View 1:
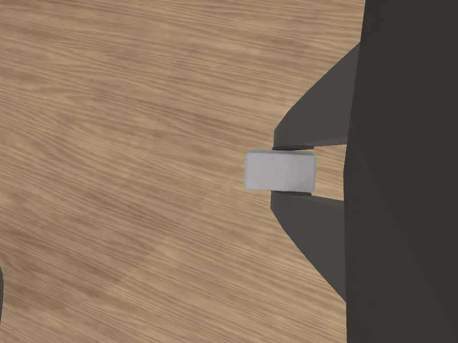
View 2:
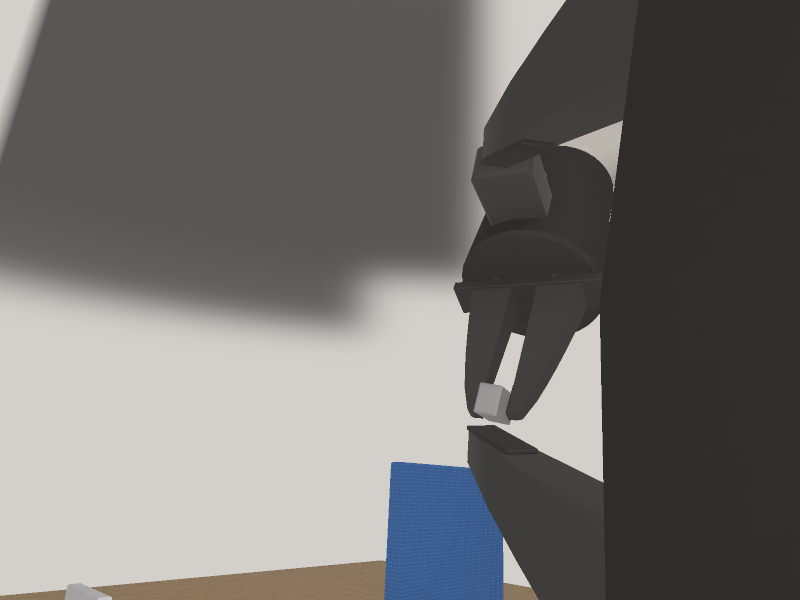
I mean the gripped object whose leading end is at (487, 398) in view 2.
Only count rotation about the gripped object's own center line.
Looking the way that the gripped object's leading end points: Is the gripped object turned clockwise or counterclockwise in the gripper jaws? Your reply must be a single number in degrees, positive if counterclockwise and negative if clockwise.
8

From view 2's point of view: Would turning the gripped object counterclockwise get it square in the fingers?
yes

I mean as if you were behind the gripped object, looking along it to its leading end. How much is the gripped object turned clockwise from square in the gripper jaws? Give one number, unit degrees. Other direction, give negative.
-8
